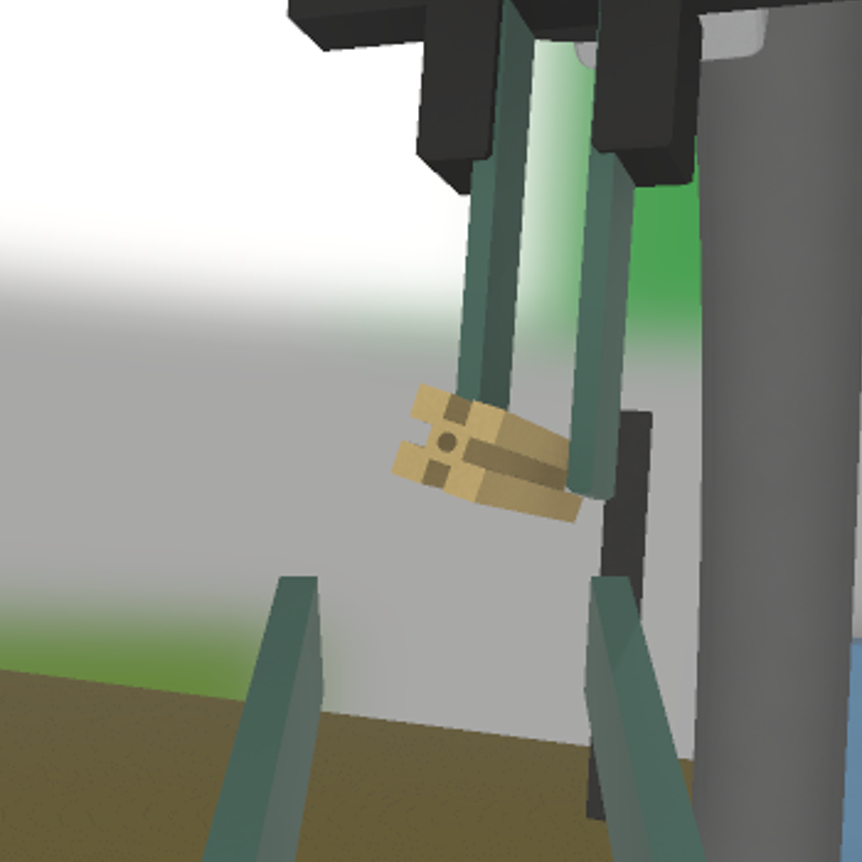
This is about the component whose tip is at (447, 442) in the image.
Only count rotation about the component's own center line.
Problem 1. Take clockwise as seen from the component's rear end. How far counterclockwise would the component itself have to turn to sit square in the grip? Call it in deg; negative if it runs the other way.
-16
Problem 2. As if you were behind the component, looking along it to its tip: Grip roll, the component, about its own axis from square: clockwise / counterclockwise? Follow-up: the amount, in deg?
16° counterclockwise
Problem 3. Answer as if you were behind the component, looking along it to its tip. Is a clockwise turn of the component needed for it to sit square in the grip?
Yes
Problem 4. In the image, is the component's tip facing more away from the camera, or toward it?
Toward
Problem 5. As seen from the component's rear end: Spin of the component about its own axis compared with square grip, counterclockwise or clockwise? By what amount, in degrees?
16° counterclockwise
